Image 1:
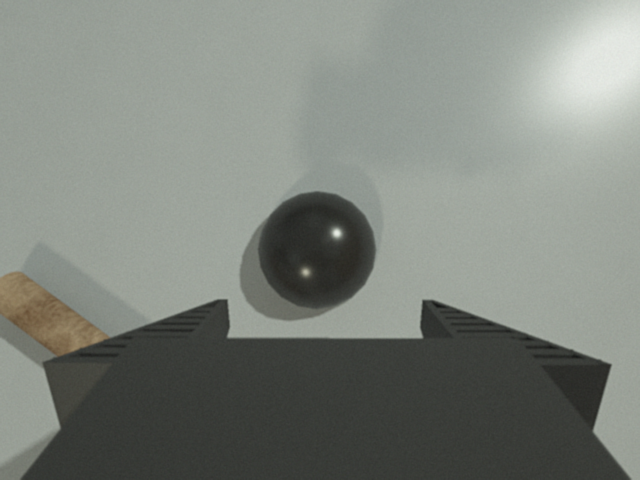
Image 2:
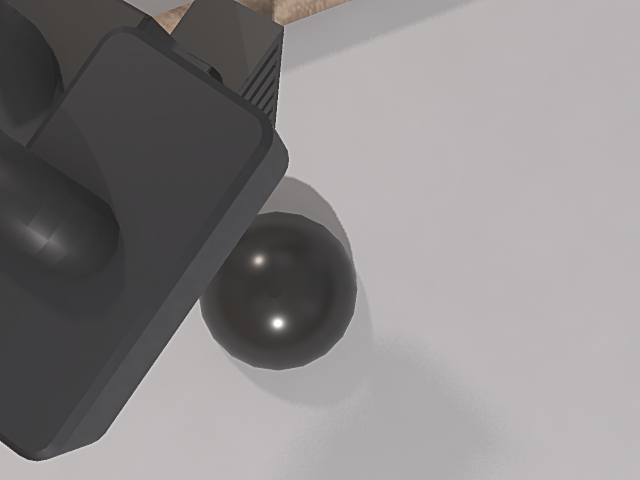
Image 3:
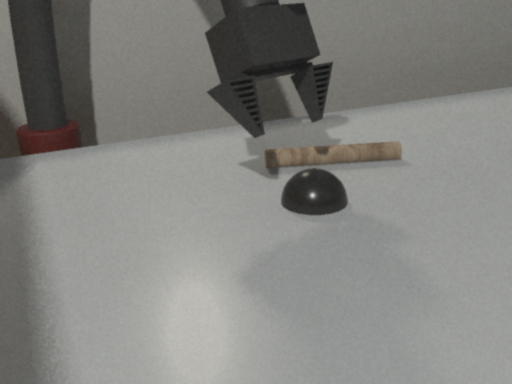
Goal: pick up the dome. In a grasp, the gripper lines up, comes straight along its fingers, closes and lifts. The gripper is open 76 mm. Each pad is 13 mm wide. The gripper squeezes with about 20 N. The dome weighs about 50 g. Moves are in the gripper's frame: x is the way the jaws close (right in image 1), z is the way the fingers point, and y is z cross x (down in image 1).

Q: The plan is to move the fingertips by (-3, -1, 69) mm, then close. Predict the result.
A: It's held firmly, and lifts cleanly.

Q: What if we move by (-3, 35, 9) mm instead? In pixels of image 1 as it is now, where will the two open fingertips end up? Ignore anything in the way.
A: (232, 371) and (403, 372)

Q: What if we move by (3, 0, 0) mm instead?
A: (237, 313) and (429, 313)

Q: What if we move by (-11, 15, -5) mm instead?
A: (203, 352) and (394, 353)
